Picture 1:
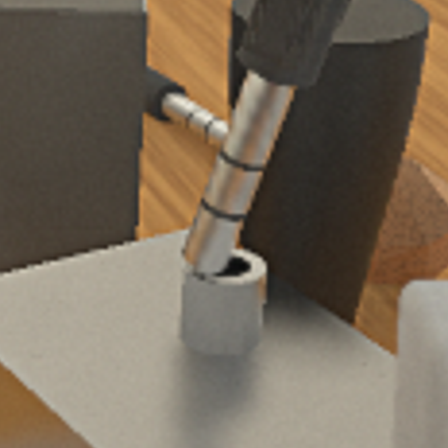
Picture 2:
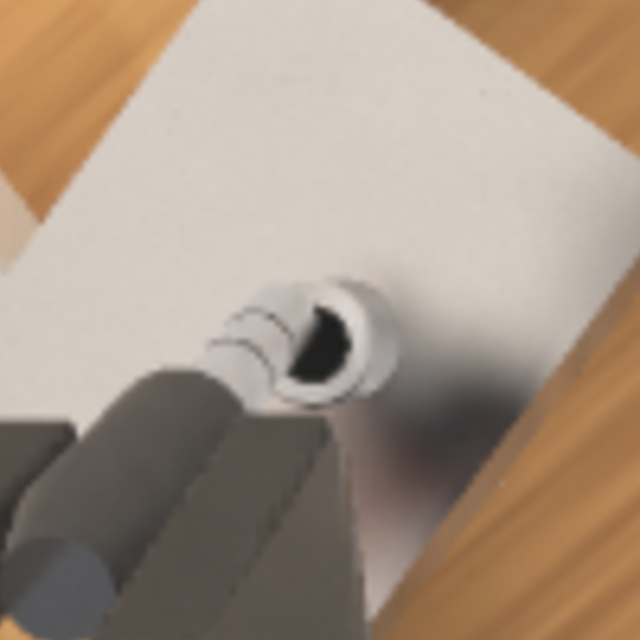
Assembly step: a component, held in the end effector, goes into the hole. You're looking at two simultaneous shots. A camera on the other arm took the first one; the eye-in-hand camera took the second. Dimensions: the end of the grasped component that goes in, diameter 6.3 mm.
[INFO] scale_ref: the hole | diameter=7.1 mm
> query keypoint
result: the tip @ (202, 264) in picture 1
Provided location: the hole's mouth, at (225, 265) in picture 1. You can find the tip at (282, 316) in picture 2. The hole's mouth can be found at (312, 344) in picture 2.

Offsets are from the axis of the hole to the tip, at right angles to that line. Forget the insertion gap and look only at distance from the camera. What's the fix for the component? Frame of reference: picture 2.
Move it toward the camera.
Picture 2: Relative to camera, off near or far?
Far
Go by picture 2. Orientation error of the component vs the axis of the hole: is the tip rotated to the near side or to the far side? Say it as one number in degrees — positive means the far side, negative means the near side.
0
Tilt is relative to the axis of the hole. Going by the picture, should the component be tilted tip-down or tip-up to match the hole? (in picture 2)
tip-down
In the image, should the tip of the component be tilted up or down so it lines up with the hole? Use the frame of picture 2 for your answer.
down
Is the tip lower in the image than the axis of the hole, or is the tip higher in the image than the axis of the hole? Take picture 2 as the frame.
higher
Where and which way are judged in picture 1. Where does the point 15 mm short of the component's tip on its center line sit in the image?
(238, 169)
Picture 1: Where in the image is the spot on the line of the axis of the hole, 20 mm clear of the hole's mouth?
(235, 128)
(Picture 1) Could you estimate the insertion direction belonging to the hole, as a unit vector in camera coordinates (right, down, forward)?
[-0.04, 0.89, 0.45]
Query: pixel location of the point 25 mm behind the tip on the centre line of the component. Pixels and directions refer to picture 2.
(202, 413)
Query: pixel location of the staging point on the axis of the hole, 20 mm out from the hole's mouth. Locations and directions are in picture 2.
(242, 357)
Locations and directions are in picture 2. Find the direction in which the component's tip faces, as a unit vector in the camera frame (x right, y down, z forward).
[0.07, -0.25, 0.97]
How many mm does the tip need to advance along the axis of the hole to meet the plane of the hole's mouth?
0.7 mm
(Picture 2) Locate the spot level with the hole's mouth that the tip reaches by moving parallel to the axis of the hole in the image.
(285, 315)
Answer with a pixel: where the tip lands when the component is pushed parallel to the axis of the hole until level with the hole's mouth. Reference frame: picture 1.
(201, 269)
